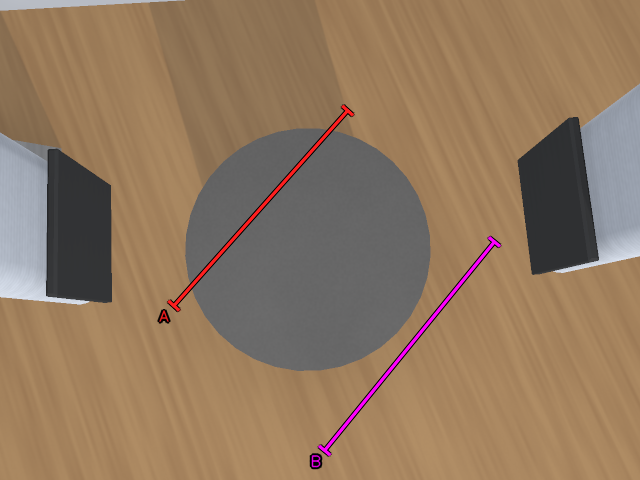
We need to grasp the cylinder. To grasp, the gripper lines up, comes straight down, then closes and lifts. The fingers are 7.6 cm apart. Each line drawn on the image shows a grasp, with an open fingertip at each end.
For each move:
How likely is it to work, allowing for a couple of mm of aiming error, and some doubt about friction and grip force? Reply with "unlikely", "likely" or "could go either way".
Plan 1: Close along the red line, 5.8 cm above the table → likely
